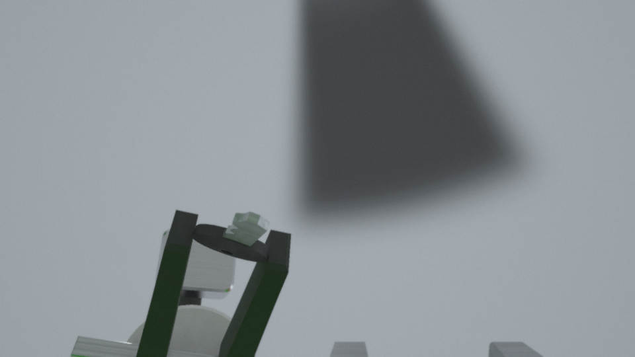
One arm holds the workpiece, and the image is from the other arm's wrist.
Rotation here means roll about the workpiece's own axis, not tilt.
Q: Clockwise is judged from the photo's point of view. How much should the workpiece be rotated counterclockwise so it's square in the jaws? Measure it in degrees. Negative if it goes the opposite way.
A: 7.6

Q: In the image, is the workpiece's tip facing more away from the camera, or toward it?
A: Toward

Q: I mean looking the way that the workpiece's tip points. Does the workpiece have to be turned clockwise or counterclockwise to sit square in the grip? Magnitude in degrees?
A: Clockwise, 7.6°

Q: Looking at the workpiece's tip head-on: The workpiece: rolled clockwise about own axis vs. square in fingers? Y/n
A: Yes
